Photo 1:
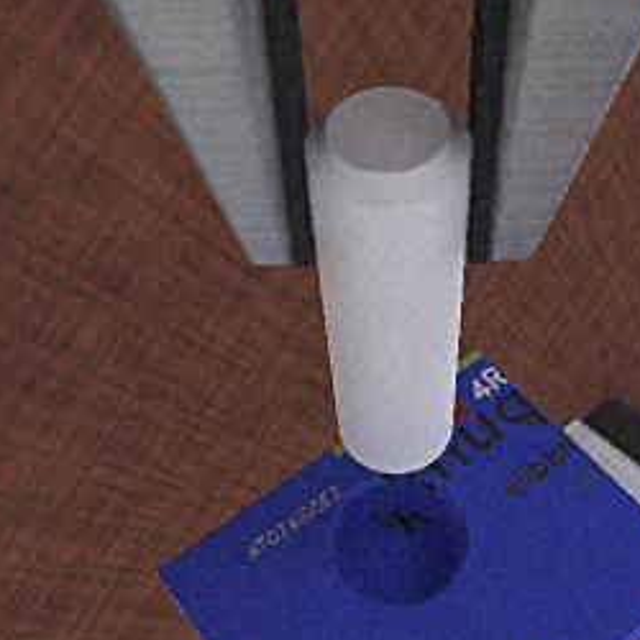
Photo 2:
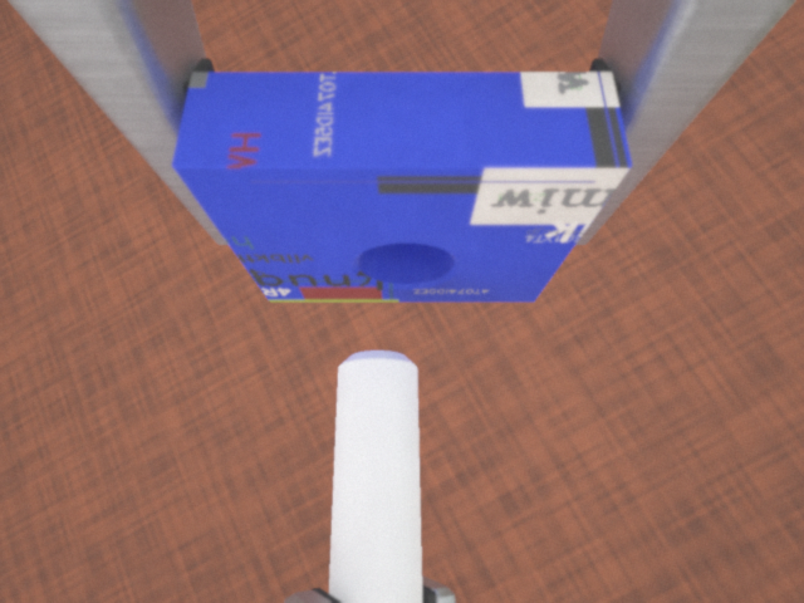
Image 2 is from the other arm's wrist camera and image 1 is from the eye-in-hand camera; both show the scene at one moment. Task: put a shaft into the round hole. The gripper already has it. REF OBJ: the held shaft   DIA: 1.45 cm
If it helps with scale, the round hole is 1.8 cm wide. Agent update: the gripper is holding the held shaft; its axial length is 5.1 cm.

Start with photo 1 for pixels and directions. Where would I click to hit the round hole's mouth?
(396, 537)

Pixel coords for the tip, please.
(395, 430)

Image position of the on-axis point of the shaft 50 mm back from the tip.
(387, 136)

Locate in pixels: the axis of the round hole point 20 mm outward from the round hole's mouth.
(395, 469)

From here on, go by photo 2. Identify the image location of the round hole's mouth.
(405, 268)

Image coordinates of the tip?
(378, 358)

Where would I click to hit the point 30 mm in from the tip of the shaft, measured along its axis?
(376, 538)

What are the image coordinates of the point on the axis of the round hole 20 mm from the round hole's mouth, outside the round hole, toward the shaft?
(406, 375)

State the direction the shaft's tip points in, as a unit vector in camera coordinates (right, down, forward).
[-0.01, -0.93, 0.37]

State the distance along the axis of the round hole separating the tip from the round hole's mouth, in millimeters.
15.4 mm

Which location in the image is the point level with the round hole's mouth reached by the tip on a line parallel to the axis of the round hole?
(379, 282)

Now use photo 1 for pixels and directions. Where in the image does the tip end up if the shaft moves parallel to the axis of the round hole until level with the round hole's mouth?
(396, 485)

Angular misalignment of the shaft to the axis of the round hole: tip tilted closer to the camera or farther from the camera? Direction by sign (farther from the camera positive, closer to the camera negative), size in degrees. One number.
0

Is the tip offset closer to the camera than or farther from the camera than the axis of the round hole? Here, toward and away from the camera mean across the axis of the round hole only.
Farther

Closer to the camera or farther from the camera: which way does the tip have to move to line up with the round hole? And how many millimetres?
Closer, 8.1 mm

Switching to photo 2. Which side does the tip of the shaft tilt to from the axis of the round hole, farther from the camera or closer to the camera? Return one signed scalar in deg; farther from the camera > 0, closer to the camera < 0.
0

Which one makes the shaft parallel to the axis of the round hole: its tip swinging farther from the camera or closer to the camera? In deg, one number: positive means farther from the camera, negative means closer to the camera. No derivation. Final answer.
0

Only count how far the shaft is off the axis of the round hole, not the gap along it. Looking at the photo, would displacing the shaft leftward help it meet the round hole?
No

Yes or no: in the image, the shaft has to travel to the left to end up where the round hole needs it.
No
